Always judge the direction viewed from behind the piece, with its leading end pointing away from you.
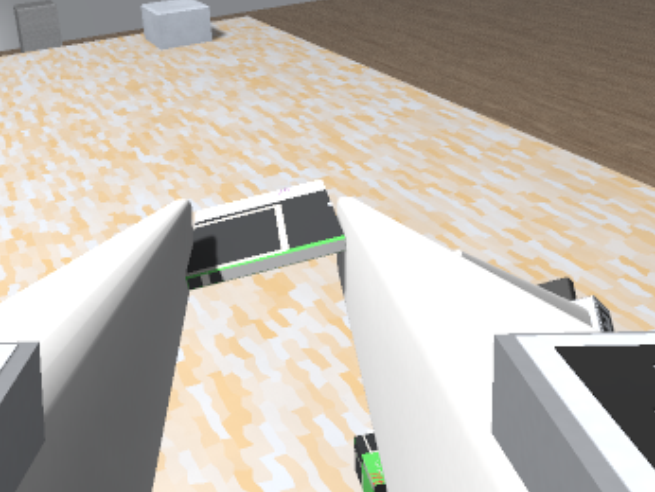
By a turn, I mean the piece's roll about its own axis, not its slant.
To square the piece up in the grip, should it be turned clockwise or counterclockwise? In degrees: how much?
clockwise, 13°
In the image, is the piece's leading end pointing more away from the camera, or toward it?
away
